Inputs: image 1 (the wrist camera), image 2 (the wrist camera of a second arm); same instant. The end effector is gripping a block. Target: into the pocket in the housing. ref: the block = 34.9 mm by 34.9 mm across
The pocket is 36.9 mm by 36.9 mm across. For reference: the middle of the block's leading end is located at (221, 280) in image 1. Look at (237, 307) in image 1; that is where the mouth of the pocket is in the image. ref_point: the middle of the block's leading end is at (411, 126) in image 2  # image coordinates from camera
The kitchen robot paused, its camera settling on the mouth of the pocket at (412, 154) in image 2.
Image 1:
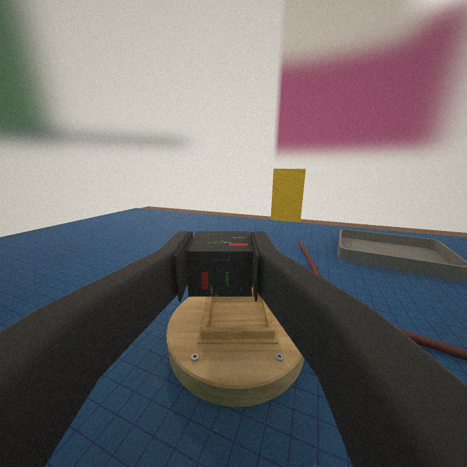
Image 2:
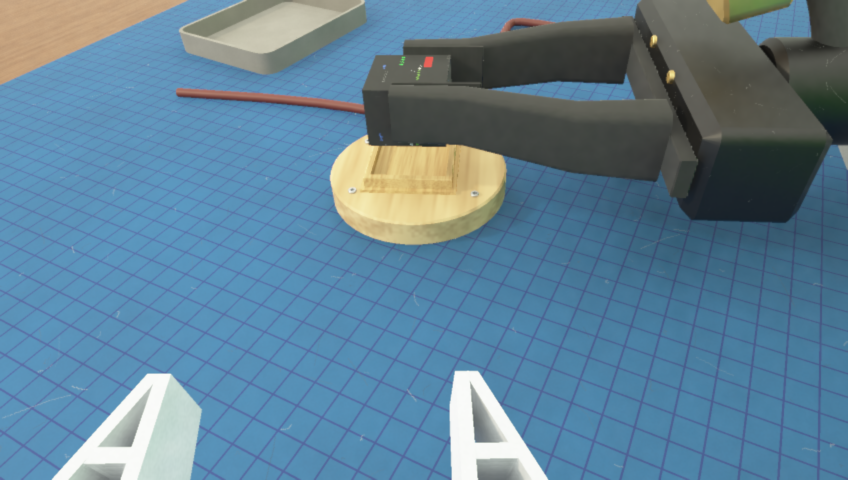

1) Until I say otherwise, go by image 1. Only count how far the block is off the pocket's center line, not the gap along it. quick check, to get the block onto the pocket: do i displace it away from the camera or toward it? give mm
away from the camera, 2 mm
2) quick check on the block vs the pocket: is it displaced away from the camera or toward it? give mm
toward the camera, 2 mm
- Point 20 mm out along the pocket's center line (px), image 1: (237, 280)
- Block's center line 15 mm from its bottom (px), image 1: (221, 258)
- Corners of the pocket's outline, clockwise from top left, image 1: (212, 291), (260, 291), (268, 327), (206, 327)
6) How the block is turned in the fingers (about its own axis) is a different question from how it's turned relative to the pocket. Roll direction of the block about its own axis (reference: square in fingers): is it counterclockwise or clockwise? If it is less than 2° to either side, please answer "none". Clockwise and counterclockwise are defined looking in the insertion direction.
none
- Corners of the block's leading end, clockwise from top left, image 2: (381, 107), (451, 108), (446, 147), (368, 145)
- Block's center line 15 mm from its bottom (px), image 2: (410, 97)
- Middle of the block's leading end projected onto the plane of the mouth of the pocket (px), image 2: (414, 165)
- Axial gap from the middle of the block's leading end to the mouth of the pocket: 22 mm
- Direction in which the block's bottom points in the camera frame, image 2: [0.04, 0.75, 0.66]
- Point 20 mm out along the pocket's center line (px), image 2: (410, 119)
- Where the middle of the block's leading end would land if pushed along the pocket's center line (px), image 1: (222, 309)
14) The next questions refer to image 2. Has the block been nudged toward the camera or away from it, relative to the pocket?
Toward it
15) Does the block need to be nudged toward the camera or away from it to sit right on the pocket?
Away from it
